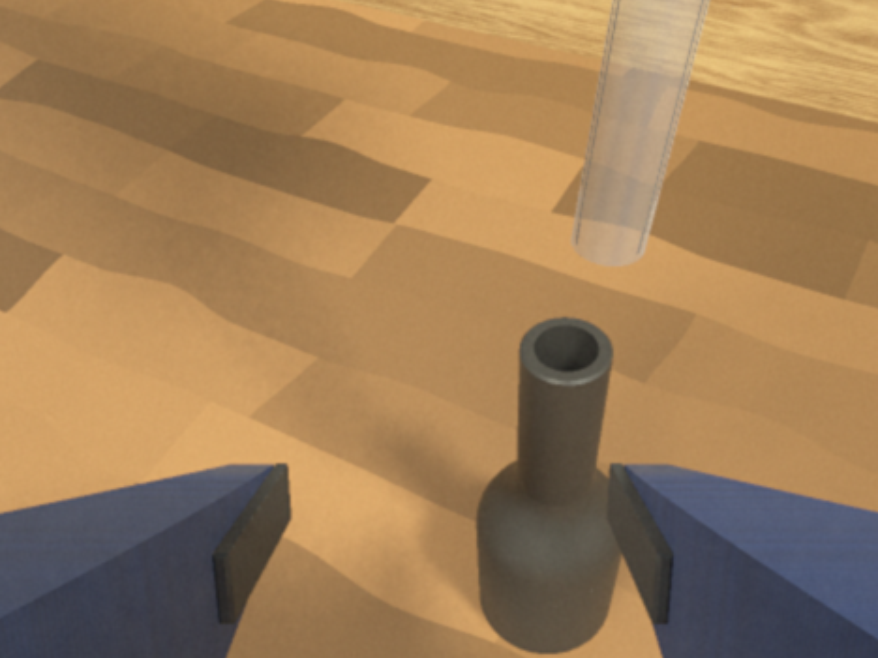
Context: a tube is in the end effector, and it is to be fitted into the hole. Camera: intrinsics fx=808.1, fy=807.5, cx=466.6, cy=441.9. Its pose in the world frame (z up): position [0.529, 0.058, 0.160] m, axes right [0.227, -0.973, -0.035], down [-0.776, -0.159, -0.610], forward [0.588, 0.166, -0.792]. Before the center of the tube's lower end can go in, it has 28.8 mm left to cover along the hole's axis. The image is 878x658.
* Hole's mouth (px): (566, 348)
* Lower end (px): (607, 243)
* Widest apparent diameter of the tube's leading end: 74 px
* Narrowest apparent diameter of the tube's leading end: 43 px
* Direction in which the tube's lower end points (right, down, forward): [-0.05, 0.64, 0.76]
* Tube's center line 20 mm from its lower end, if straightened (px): (631, 55)
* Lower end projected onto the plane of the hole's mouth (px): (585, 416)
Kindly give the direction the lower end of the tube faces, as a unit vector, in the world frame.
[-0.06, 0.07, -1.00]
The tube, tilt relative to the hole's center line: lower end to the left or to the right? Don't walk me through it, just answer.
Left
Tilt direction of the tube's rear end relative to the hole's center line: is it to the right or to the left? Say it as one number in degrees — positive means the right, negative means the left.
4
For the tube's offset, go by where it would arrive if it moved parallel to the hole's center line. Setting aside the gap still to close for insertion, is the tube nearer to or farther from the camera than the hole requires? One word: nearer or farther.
nearer
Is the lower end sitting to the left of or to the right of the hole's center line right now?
Right
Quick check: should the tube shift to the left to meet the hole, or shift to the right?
It should shift to the left.
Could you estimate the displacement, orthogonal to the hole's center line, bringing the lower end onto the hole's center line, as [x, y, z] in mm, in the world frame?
[12.1, 4.5, 0.0]
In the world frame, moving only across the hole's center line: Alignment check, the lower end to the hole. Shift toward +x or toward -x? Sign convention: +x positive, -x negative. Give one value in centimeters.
1.2
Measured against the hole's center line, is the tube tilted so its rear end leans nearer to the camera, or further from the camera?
Further
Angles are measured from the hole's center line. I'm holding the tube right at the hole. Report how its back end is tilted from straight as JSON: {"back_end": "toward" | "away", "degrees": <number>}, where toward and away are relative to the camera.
{"back_end": "away", "degrees": 3}
